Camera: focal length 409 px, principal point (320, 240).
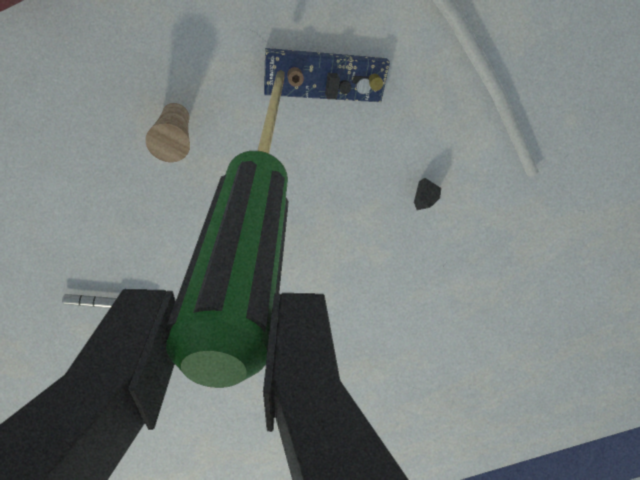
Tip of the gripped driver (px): (280, 74)
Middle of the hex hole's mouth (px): (295, 79)
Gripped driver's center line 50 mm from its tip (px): (269, 123)
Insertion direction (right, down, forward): [-0.15, -0.64, 0.75]
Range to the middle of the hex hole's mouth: 18.9 cm
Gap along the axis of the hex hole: 2 mm

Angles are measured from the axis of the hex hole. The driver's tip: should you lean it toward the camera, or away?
toward

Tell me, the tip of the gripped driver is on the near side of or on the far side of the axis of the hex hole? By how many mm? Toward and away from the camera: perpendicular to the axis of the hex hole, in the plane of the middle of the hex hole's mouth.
Near side, 4 mm

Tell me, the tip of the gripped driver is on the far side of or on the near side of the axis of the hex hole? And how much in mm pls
Near side, 4 mm

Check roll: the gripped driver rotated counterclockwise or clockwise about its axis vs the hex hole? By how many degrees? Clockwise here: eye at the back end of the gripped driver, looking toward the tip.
Can't tell exactly from this view: probably between 19° clockwise and 10° counterclockwise. A closer look or another angle would help.

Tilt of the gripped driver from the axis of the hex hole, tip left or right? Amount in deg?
Right, 8°

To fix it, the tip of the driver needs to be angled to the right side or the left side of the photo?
It needs to be angled to the left side.

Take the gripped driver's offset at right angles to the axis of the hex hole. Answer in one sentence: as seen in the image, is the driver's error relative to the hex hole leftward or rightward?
Its error is leftward.

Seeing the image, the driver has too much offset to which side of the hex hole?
The left
